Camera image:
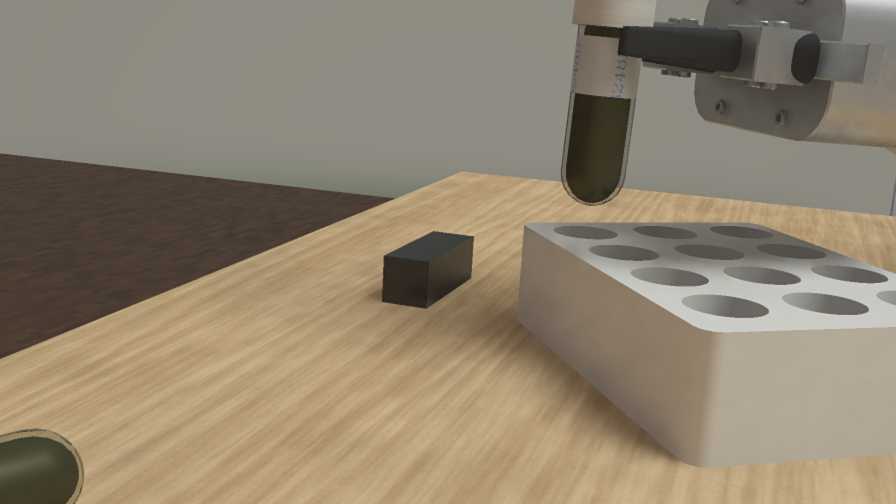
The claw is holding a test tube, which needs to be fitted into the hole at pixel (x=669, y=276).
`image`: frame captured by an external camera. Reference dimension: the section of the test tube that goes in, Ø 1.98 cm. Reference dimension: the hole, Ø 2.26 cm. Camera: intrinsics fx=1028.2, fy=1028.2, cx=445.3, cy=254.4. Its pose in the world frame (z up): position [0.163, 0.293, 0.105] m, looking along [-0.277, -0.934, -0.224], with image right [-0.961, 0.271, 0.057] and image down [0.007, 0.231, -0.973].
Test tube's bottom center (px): [589, 204]
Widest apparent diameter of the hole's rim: 78 px
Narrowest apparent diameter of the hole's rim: 17 px
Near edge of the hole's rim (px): [670, 285]
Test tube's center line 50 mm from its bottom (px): [610, 38]
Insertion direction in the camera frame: [-0.06, 0.97, 0.22]
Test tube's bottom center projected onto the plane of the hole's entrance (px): [584, 258]
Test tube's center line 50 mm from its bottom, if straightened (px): [603, 38]

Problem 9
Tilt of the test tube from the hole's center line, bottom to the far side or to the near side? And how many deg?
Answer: Near side, 1 degree

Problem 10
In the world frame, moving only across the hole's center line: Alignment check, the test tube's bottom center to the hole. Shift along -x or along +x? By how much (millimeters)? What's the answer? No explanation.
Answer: -x, 17 mm

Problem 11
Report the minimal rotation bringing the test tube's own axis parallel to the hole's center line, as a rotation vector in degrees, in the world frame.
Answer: [0, 2, 0]

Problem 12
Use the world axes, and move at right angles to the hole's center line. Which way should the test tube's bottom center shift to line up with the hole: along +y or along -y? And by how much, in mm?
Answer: +y, 23 mm

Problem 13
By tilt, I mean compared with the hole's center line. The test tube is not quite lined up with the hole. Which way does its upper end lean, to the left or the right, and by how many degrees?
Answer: To the right, 2°

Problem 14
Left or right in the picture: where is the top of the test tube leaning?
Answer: Right

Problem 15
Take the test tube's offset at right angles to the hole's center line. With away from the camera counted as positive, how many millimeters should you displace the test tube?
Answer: -13 mm

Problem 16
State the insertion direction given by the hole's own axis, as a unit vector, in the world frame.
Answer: [0.00, 0.00, -1.00]
